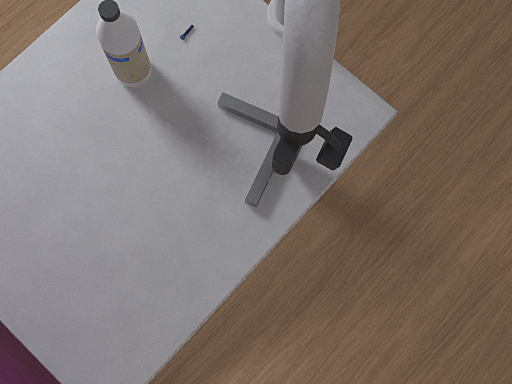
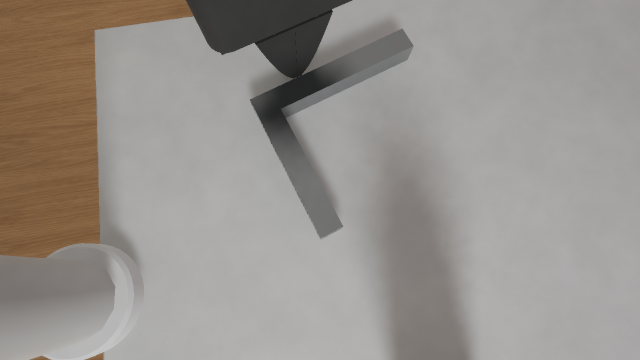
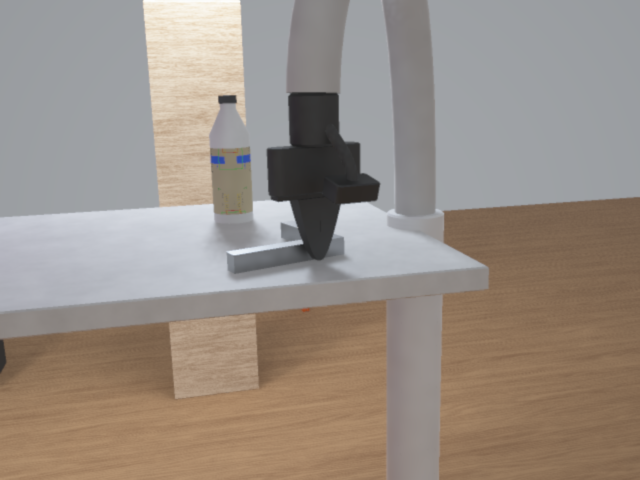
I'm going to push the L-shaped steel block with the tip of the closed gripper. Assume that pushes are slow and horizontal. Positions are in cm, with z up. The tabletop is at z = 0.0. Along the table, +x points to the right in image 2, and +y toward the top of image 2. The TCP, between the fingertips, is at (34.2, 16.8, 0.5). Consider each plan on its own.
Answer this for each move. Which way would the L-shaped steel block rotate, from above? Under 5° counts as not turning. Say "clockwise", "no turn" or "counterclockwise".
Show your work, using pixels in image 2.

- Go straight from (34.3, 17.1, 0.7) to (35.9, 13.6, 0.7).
Center of mass: (319, 117)
Path: (295, 67) to (312, 101)
Looking along the push, its line passes 0.1 cm left of the center of mass.
That leaves almost no lever to turn it.
Answer: no turn

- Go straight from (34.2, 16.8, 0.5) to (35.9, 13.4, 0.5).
Center of mass: (319, 117)
Path: (294, 71) to (312, 104)
Looking along the push, its line passes 0.1 cm left of the center of mass.
That leaves almost no lever to turn it.
Answer: no turn
